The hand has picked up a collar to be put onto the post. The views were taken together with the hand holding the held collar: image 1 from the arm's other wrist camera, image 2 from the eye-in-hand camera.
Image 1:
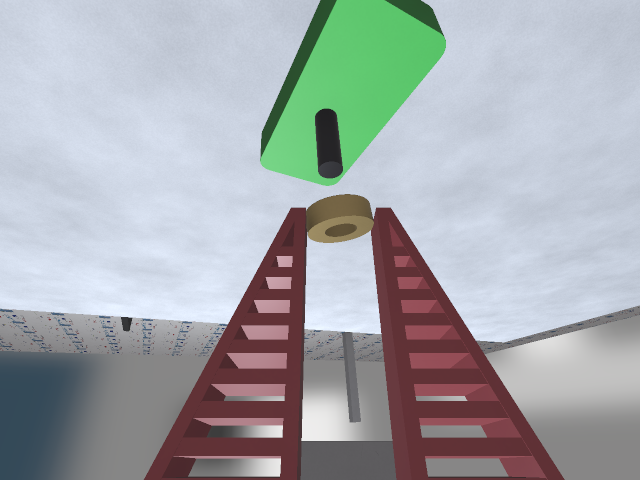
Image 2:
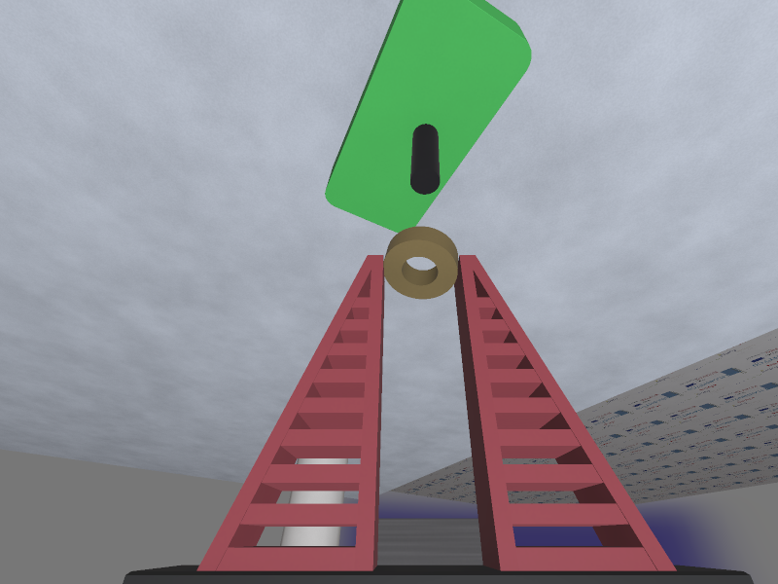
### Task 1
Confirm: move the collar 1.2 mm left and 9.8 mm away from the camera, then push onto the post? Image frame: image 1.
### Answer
No. Swing the collar's back end 4° left and 9° toward the camera, pivoting on its leading end. Then make that move, and slide it straight on.

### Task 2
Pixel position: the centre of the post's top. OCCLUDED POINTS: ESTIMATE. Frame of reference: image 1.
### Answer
(330, 170)

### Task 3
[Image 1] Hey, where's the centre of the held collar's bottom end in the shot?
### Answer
(337, 210)

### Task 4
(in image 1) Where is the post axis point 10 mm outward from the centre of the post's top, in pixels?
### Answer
(332, 189)

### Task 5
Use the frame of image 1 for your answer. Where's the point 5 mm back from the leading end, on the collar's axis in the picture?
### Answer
(339, 222)

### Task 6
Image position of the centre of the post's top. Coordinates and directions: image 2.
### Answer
(425, 182)

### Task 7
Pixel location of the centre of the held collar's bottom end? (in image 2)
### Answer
(422, 256)

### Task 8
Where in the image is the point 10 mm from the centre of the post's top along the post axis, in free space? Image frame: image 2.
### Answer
(424, 199)

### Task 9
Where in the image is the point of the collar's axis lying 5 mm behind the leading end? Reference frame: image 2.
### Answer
(420, 265)

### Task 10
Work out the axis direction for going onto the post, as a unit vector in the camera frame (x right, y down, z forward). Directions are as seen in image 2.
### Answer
[0.05, -0.77, 0.64]

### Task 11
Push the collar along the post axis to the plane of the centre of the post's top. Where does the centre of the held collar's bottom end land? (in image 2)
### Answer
(422, 204)

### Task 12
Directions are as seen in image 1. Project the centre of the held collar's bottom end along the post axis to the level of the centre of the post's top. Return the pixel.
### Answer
(331, 153)

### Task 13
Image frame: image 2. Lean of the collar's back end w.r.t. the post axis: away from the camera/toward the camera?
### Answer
toward

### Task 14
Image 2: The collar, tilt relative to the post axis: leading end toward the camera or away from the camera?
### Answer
away
